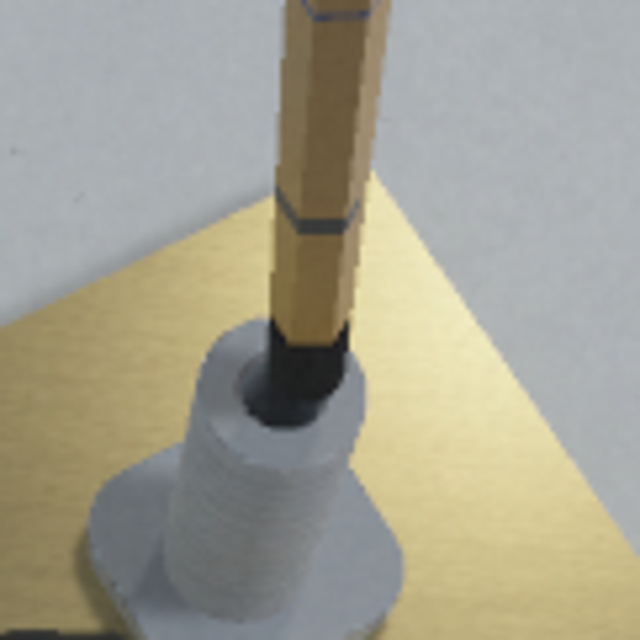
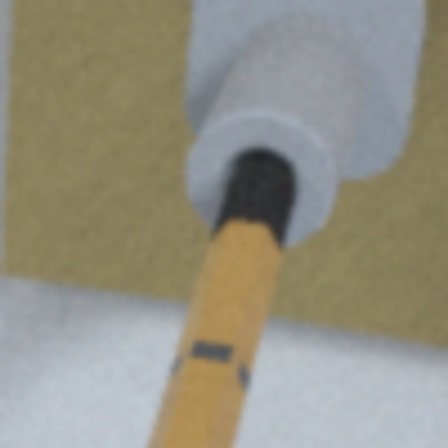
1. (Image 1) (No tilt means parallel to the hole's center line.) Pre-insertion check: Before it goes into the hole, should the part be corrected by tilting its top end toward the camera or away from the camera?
Its top end should be tilted 6° away from the camera.

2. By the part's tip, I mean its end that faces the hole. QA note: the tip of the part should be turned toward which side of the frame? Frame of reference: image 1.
Left

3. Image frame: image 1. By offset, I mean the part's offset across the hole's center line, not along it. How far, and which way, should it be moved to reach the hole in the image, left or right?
1.7 mm left

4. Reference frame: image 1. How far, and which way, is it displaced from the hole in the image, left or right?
1.7 mm right
